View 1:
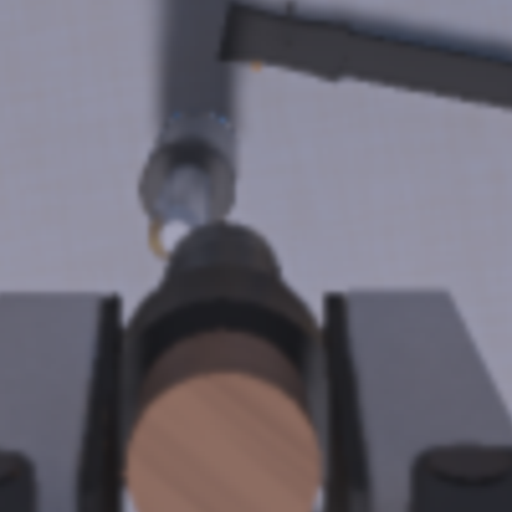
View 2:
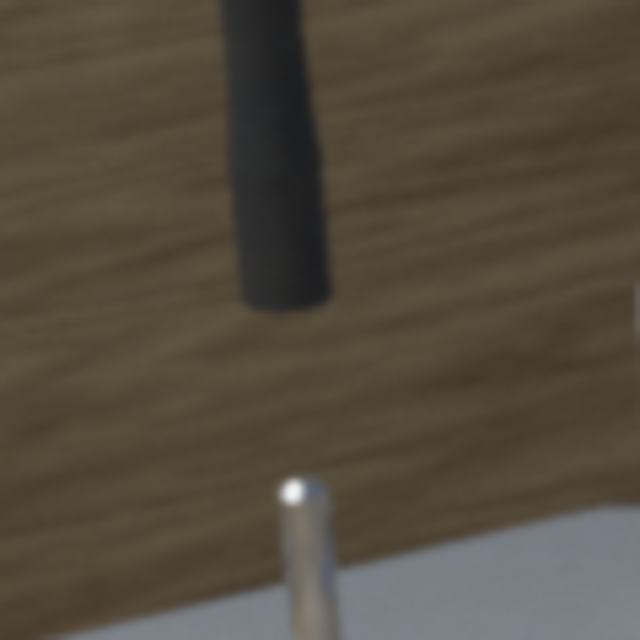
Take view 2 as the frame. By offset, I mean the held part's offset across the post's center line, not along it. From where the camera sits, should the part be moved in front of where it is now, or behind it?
behind

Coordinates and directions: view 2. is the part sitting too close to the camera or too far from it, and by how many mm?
too close to the camera, 5.3 mm
